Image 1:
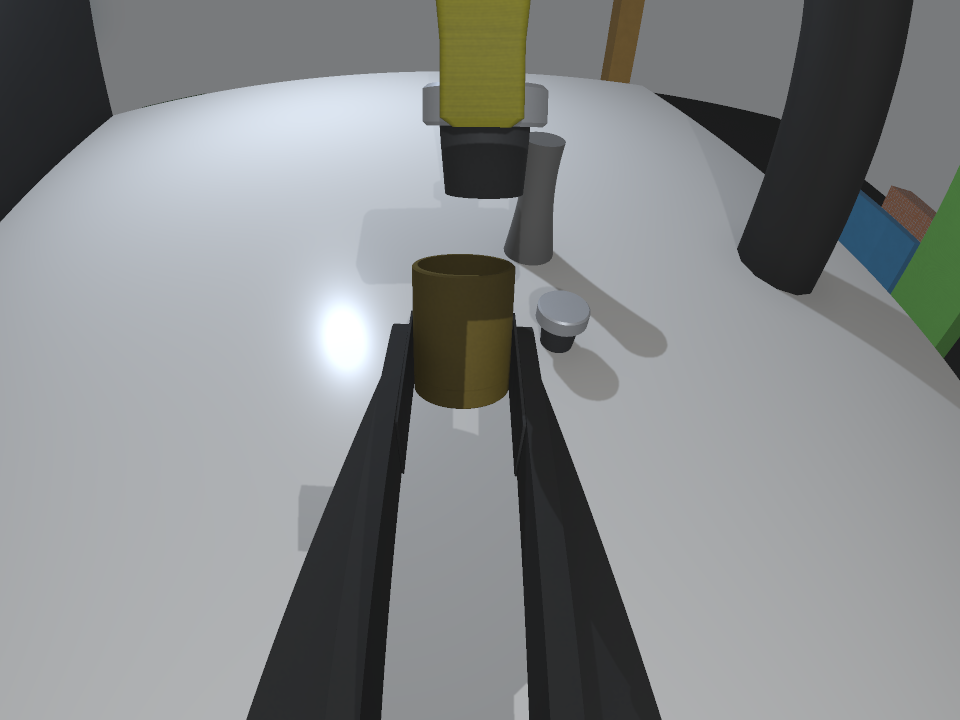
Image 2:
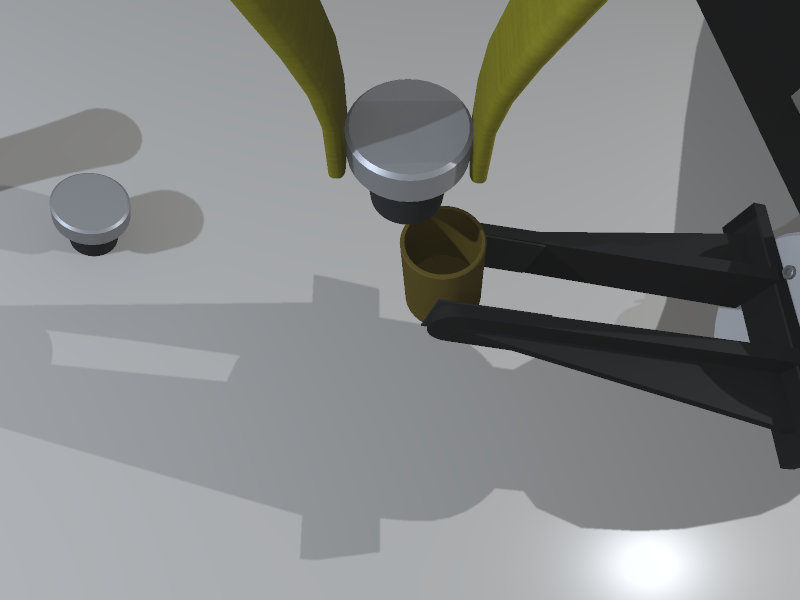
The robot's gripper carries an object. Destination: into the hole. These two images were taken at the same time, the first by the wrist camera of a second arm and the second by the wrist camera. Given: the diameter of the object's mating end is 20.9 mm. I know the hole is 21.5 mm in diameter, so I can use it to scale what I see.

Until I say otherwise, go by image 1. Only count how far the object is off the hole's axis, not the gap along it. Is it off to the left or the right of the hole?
right
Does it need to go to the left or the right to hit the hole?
left
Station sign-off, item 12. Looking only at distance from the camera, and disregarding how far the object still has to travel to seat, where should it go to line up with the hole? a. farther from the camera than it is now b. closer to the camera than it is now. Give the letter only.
b
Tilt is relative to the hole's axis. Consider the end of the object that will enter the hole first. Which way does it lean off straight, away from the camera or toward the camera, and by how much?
Away from the camera, 4°
